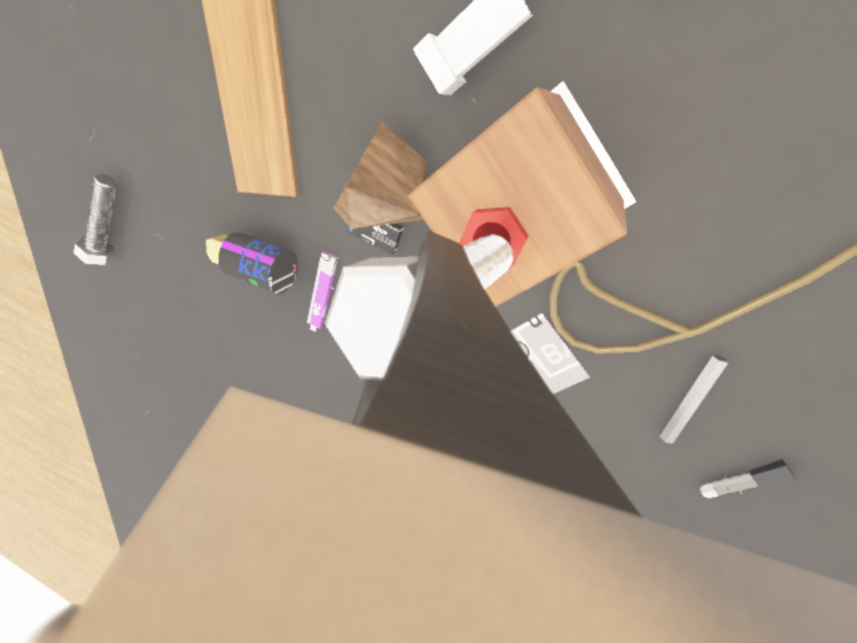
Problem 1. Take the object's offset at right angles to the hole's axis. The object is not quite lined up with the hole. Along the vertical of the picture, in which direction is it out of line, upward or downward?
Downward
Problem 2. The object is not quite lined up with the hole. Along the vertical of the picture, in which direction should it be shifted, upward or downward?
Upward
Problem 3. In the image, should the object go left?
Yes
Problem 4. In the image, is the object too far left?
No
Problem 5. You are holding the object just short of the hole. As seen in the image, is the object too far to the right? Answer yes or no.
Yes
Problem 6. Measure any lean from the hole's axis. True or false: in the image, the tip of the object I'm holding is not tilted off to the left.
True
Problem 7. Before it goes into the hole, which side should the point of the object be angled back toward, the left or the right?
It should be angled back toward the left.
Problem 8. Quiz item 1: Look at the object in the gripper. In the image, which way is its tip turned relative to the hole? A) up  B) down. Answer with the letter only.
B
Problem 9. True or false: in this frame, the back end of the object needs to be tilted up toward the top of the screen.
False
